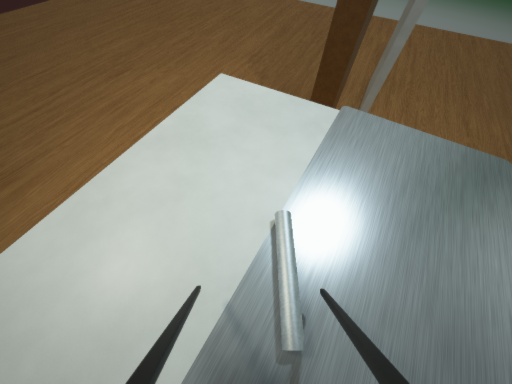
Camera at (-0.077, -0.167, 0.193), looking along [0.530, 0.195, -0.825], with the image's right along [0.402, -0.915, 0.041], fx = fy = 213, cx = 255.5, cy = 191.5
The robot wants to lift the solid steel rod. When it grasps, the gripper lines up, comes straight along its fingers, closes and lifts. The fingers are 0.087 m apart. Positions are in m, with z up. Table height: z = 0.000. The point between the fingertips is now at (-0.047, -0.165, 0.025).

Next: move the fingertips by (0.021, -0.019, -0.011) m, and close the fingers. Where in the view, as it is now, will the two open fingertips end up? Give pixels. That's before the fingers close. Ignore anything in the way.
(238, 274) and (345, 277)

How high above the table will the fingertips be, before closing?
0.014 m

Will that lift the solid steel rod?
No
